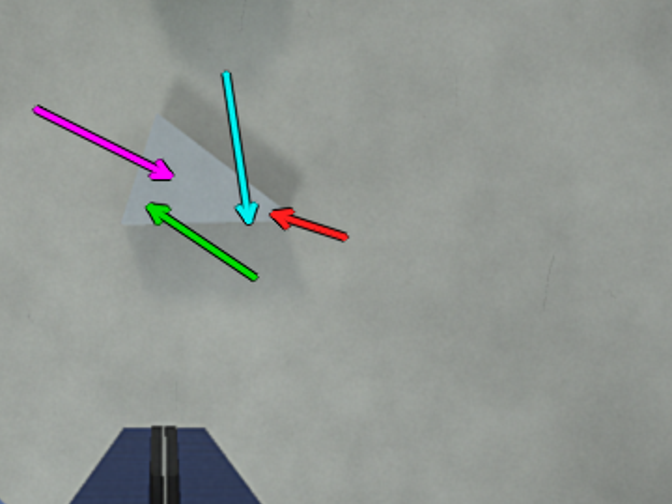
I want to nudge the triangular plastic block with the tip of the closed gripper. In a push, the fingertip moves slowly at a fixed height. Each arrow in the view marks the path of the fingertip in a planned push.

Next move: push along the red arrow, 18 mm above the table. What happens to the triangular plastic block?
It slides along with almost no turn.
